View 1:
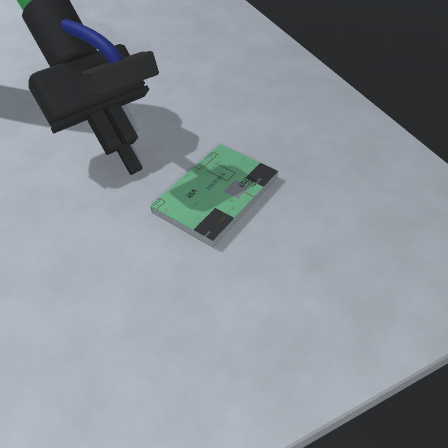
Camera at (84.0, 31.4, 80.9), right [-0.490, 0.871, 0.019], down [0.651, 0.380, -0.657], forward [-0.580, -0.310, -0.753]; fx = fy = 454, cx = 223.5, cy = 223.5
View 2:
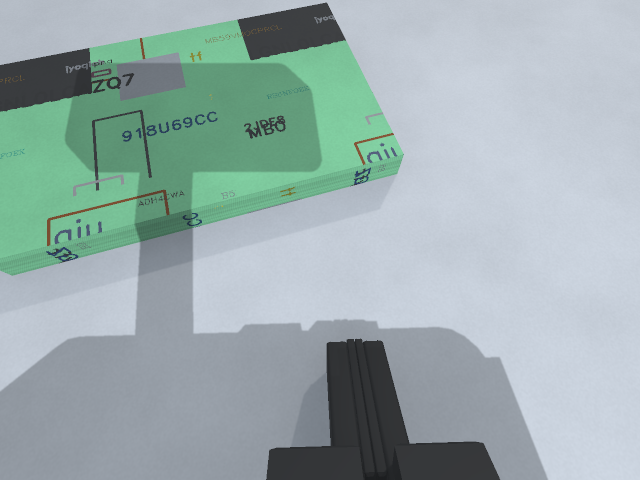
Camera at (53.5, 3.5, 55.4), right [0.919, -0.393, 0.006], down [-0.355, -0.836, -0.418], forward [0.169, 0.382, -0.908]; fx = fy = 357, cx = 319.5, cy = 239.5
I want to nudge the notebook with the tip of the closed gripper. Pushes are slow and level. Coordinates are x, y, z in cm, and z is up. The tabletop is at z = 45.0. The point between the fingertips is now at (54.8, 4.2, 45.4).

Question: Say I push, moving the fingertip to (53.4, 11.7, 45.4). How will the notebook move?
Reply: It slides along with almost no turn.

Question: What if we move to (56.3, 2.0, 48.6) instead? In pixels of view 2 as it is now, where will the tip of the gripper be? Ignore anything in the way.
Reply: (502, 417)
